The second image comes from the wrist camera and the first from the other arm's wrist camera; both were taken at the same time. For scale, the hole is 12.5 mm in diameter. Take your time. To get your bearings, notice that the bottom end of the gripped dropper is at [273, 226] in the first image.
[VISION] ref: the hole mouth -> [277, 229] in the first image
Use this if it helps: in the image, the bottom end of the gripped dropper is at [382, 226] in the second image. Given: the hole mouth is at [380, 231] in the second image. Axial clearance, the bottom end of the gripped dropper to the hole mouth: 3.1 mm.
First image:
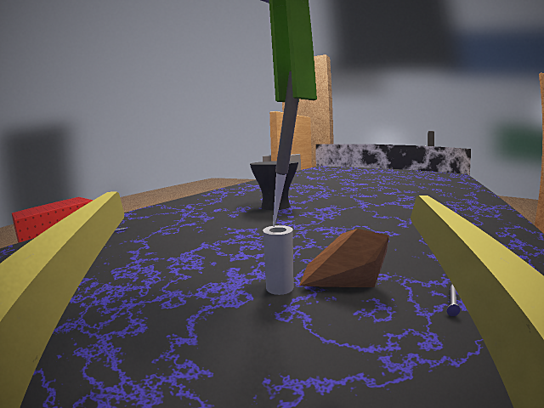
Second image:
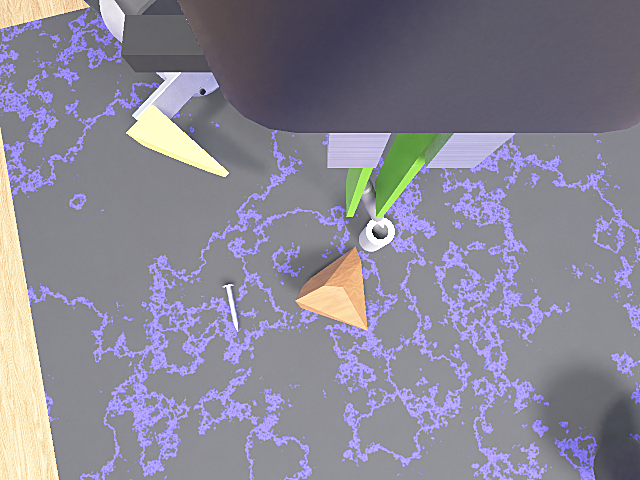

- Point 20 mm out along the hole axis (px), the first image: [276, 202]
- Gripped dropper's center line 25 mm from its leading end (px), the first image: [278, 194]
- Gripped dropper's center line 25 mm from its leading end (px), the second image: [379, 220]
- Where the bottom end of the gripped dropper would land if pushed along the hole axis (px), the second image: [381, 227]
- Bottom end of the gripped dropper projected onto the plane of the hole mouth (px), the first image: [273, 230]
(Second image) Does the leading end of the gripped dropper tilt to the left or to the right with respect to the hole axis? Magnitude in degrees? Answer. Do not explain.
Right, 15 degrees
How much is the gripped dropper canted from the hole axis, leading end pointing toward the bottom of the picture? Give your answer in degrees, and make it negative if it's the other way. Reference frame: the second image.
1
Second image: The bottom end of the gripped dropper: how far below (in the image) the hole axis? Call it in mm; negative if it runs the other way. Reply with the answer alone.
-3
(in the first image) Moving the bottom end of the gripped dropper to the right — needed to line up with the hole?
Yes
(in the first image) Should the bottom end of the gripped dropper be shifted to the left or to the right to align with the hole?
Right
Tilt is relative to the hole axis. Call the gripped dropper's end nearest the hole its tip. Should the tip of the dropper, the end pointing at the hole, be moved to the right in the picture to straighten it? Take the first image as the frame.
Yes
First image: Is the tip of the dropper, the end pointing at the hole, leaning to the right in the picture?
No
